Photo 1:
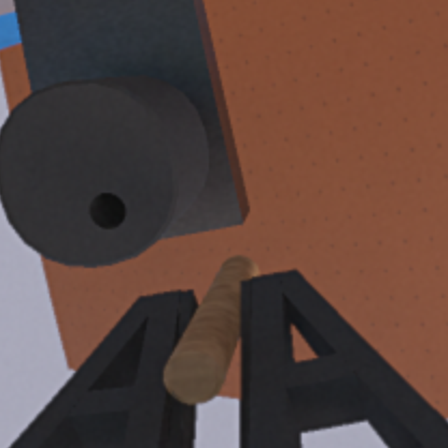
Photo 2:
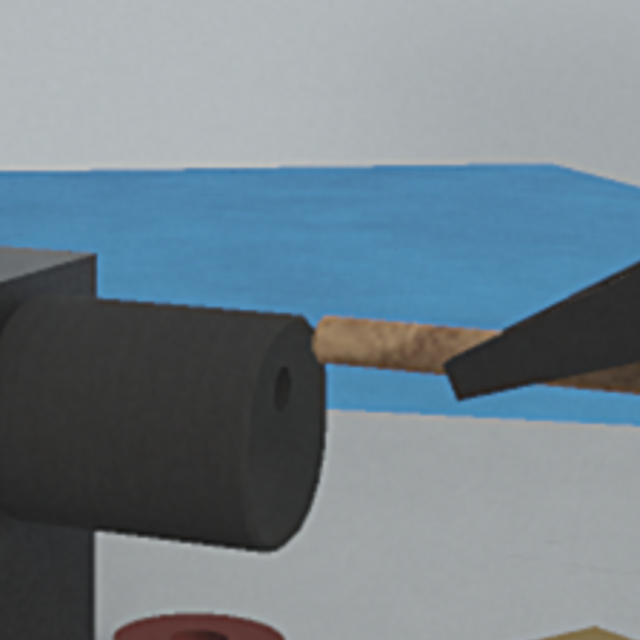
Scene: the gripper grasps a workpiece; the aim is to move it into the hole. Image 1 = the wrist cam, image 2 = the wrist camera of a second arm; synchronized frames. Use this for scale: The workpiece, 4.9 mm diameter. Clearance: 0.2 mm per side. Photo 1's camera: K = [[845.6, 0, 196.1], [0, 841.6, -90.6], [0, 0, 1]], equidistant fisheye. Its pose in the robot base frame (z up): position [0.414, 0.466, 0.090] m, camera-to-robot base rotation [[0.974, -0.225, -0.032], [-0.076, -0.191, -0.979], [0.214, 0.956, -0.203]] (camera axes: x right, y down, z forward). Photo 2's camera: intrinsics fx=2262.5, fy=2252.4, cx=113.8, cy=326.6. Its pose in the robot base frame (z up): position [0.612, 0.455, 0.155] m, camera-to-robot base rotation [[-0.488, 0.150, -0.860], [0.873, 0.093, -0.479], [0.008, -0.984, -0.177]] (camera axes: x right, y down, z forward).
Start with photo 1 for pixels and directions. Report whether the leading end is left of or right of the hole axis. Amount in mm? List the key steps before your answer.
Leading end at [239, 273], hole at [107, 211]
Gap along the axis ≈ 10.4 mm
Pushed straight in, it lands at [247, 254]
Its miss has a component of 140.3 px right
Scale that way ≈ 7.31 px/mm
Offset = 140.3 / 7.31 = 19.2 mm
Final answer: Right, 19.2 mm

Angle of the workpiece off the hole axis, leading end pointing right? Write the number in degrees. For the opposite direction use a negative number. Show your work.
Leading end at [239, 273]
30 mm back along its center line: [204, 352]
If it were straight, that would be at [205, 355]
The difference has a component of 0.7 px left
At about 11.31 px/mm, that's 0.7 / 11.31 = 0.1 mm
Its tail end leans asin(0.1 / 30) = 0° that way
Final answer: 0

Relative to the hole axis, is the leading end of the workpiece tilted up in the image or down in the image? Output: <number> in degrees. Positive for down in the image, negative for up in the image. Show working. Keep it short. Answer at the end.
Leading end at [239, 273]
30 mm back along its center line: [204, 352]
If it were straight, that would be at [205, 355]
The difference has a component of 2.2 px up in the image
At about 10.17 px/mm, that's 2.2 / 10.17 = 0.2 mm
Its tail end leans asin(0.2 / 30) = 0° that way
Final answer: 0

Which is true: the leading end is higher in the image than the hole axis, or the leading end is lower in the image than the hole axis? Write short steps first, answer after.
Leading end at [239, 273], hole at [107, 211]
Gap along the axis ≈ 10.4 mm
Pushed straight in, it lands at [247, 254]
Its miss has a component of 38.5 px down in the image
Scale that way ≈ 7.05 px/mm
Offset = 38.5 / 7.05 = 5.5 mm
Final answer: Lower
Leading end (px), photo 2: [319, 339]
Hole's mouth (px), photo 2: [282, 389]
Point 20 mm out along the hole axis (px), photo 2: [458, 406]
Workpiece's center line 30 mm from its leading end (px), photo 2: [616, 367]
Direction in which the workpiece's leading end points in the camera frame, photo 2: [-0.91, -0.09, 0.41]
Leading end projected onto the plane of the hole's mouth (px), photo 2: [224, 330]
